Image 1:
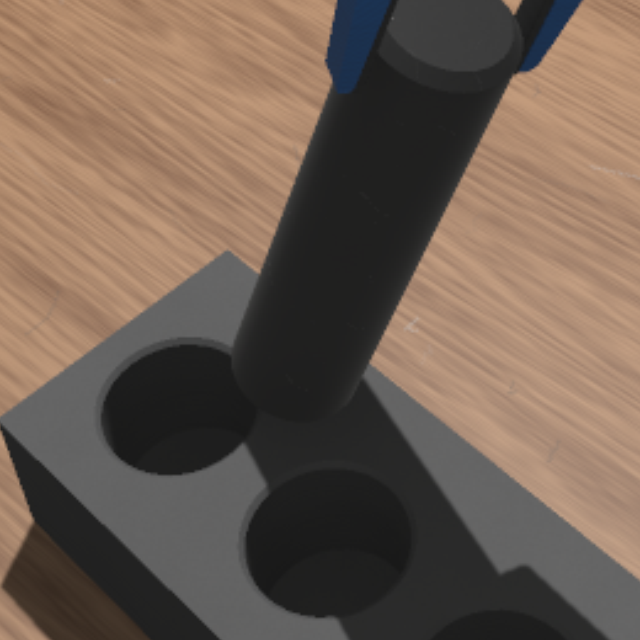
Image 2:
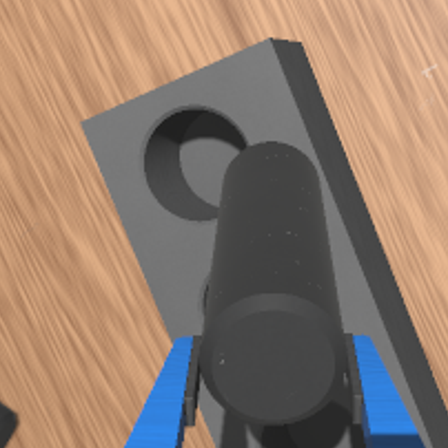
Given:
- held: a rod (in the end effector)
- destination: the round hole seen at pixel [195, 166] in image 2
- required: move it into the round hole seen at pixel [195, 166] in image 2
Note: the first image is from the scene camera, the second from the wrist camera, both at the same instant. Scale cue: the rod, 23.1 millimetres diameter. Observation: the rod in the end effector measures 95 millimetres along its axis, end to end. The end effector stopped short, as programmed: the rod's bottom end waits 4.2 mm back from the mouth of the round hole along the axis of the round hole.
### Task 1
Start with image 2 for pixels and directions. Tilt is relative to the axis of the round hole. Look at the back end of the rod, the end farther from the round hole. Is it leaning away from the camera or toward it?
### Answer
Toward it
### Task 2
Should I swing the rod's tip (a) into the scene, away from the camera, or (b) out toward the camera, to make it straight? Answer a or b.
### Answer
b
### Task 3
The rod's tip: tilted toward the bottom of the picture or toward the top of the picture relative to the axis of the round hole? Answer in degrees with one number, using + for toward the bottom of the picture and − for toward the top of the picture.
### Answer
-15.2
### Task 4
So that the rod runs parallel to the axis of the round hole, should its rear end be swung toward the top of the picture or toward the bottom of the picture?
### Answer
up
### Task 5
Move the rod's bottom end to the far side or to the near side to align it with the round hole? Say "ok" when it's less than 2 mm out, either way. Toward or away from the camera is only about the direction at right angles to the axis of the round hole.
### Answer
far side
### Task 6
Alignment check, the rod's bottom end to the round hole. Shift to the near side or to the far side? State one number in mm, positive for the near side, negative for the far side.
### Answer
-18.0
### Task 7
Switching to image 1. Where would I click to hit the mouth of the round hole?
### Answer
[179, 404]
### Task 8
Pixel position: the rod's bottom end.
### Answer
[293, 368]
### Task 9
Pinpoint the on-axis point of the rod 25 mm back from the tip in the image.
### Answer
[327, 292]
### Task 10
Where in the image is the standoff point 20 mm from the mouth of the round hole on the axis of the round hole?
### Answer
[163, 335]
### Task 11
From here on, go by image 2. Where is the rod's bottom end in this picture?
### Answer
[271, 186]
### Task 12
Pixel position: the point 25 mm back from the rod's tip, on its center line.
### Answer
[271, 220]
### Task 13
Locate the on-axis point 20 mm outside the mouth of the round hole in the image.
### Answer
[166, 173]
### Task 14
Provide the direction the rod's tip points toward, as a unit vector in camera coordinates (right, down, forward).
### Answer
[-0.03, -0.38, 0.93]
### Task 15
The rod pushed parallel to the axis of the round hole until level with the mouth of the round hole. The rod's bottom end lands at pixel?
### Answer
[275, 185]
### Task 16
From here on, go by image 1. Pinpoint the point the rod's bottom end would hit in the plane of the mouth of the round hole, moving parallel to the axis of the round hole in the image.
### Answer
[295, 382]
